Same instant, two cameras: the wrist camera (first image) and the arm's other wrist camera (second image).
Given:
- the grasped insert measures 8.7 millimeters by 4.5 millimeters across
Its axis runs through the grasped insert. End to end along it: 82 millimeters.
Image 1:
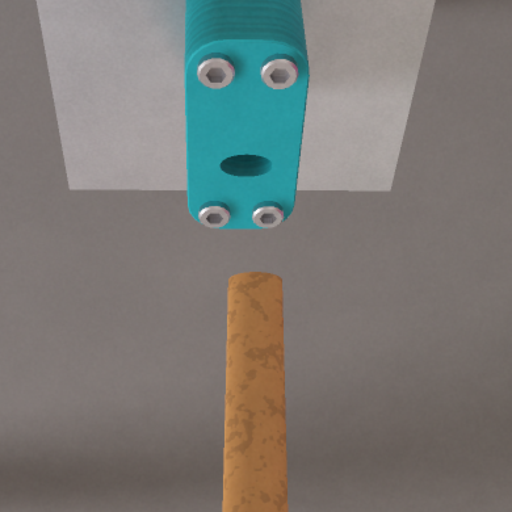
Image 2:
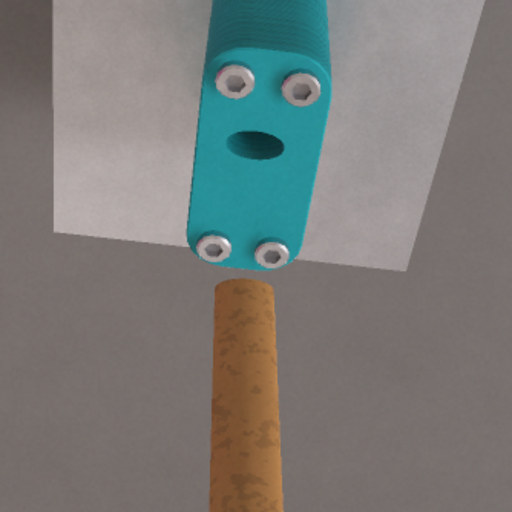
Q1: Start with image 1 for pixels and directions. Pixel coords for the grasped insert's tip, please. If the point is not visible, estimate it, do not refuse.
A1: [255, 280]
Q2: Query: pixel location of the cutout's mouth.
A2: [246, 165]
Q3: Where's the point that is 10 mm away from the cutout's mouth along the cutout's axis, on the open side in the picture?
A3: [248, 204]
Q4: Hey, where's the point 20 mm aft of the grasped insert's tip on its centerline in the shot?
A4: [255, 386]
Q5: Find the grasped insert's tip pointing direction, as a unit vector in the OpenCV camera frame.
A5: [0.00, -0.79, 0.61]
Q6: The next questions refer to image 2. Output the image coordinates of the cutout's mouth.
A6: [255, 145]
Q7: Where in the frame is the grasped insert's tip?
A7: [244, 290]
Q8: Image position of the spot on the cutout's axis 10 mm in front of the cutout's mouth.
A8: [253, 180]
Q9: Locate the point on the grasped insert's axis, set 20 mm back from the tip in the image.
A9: [245, 391]
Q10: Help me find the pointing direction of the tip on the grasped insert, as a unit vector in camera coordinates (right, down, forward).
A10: [-0.01, -0.63, 0.77]
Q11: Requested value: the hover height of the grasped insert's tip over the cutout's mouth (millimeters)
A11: 31.4
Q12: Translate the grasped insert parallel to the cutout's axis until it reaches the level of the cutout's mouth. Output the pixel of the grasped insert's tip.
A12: [250, 167]
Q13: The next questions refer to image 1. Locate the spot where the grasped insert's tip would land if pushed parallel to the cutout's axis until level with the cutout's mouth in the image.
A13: [248, 147]
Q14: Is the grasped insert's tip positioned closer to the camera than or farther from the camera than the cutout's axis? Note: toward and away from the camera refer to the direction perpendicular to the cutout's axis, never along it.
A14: Closer
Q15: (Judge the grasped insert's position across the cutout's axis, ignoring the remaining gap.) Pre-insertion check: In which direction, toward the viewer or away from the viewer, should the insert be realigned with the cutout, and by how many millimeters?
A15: Away from the viewer, 4.6 mm
